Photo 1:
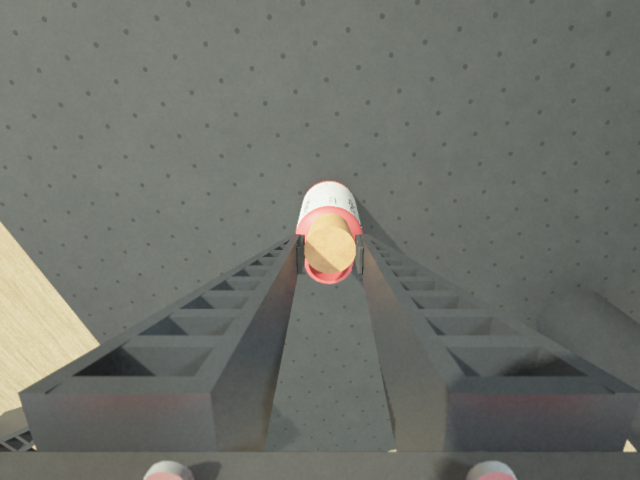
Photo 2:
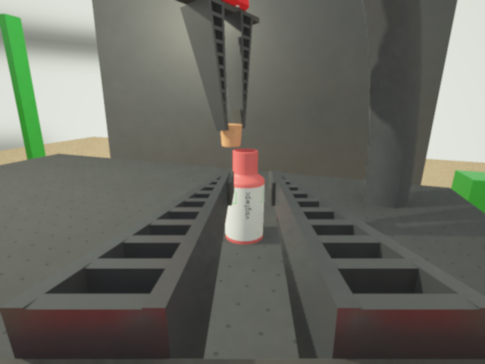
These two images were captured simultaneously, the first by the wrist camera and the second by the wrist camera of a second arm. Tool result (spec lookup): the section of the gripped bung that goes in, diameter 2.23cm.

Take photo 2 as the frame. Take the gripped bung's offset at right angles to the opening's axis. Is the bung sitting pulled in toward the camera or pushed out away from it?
Pushed out away from the camera, 12 mm.
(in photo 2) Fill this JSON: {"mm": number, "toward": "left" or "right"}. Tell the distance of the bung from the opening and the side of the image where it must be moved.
{"mm": 16, "toward": "right"}
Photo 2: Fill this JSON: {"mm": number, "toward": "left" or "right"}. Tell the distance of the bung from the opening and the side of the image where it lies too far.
{"mm": 16, "toward": "left"}
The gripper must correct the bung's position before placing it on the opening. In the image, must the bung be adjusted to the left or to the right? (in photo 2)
To the right
